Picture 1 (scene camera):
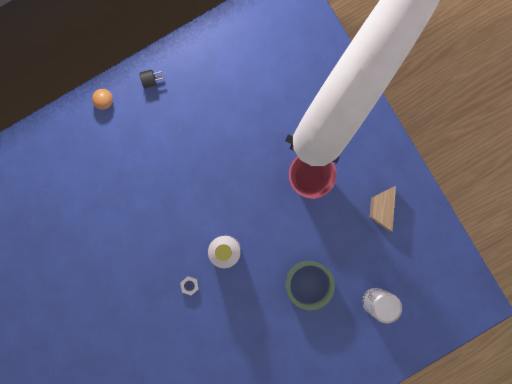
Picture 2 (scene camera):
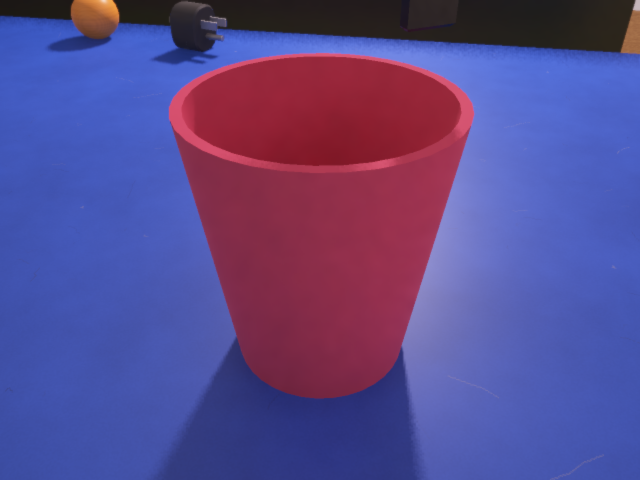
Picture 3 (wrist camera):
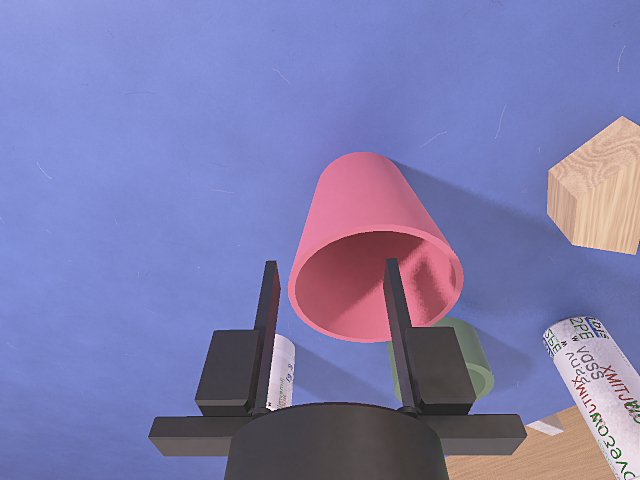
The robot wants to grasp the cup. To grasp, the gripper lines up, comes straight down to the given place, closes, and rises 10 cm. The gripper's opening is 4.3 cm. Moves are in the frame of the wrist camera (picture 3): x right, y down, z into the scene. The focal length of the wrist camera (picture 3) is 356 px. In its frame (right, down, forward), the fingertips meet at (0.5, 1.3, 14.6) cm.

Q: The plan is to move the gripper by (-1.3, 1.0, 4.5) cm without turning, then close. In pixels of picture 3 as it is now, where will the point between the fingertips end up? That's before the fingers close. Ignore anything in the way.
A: (305, 283)

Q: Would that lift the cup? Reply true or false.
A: true
